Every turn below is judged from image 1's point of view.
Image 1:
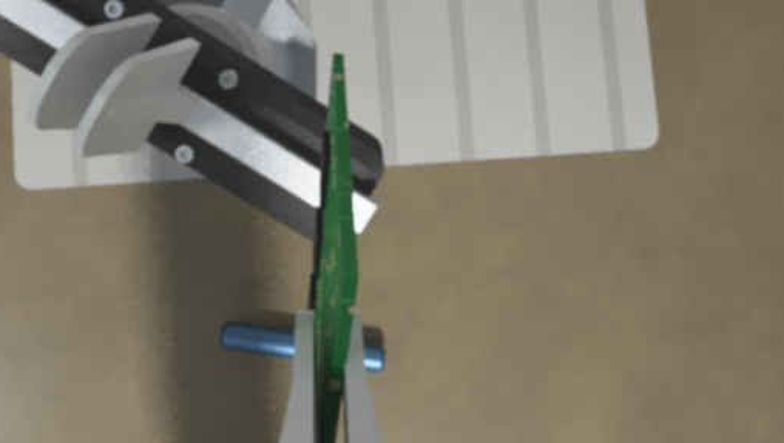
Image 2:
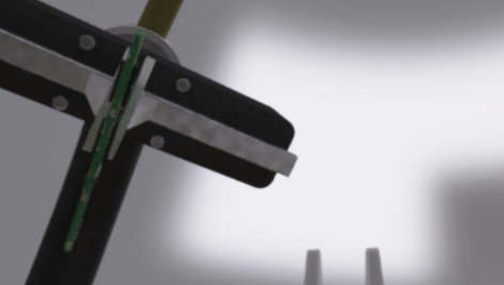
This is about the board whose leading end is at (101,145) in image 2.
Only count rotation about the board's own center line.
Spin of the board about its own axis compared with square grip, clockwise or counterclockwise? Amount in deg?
5 degrees clockwise
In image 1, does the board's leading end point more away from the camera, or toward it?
away
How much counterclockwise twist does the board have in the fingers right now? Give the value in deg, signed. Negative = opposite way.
-5
